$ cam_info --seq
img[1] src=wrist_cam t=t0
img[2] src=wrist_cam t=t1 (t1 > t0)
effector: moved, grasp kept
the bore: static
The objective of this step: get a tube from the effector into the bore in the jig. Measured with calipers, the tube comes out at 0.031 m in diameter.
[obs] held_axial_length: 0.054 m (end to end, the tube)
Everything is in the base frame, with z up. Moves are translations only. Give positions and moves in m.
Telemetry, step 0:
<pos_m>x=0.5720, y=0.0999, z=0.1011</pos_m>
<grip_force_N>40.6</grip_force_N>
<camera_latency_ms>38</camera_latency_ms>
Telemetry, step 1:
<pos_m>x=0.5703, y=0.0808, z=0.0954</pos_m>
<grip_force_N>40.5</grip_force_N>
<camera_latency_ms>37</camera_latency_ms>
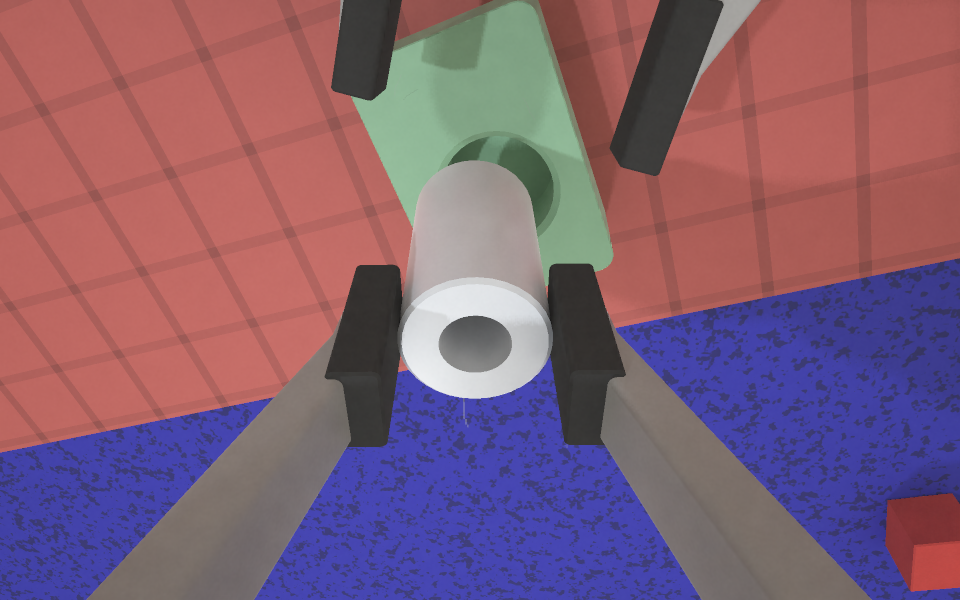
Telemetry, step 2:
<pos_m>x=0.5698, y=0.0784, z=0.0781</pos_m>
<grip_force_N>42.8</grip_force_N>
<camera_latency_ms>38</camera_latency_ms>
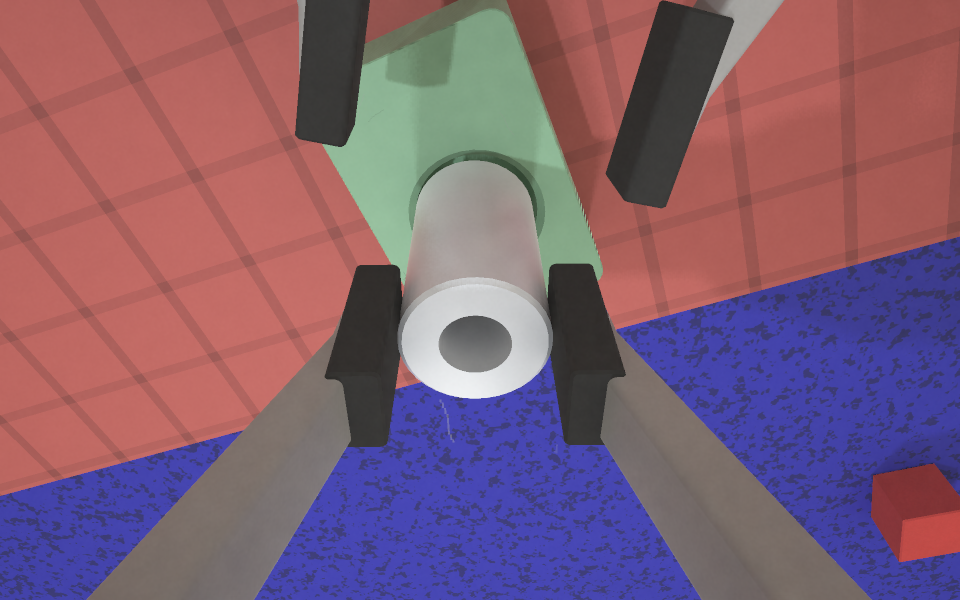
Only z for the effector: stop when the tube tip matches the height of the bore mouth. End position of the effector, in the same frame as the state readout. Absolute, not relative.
x=0.5698, y=0.0784, z=0.0718

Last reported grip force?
42.8 N

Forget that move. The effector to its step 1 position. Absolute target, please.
x=0.5703, y=0.0808, z=0.0954
